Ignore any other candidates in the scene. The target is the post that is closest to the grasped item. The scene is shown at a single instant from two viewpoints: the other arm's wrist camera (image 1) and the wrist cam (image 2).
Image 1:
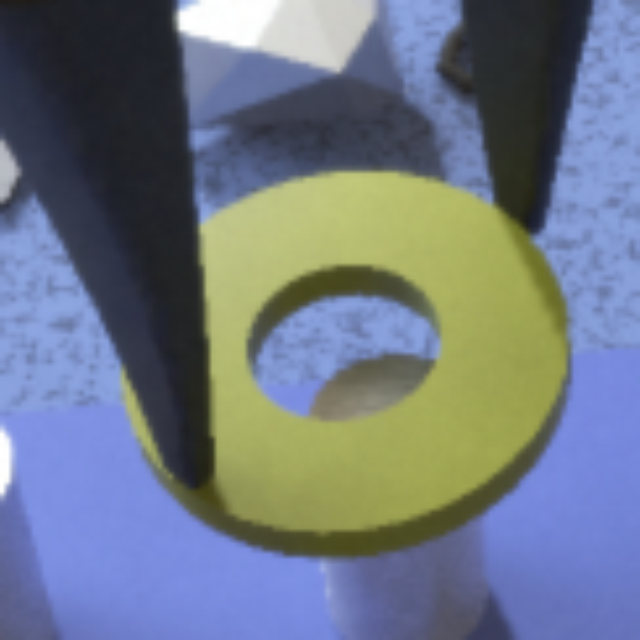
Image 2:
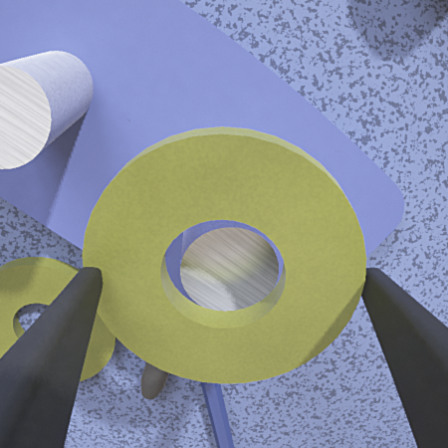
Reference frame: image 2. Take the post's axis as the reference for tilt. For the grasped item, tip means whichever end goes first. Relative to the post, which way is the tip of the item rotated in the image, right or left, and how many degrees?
Right, 4 degrees
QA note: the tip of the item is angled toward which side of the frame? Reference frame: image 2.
Right
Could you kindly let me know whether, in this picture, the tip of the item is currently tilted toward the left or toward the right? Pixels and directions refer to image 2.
The tip is tilted toward the right.
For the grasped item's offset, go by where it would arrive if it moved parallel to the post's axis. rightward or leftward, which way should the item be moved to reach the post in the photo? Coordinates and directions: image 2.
rightward
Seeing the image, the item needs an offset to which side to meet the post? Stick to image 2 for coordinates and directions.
The right
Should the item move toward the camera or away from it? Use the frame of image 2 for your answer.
away
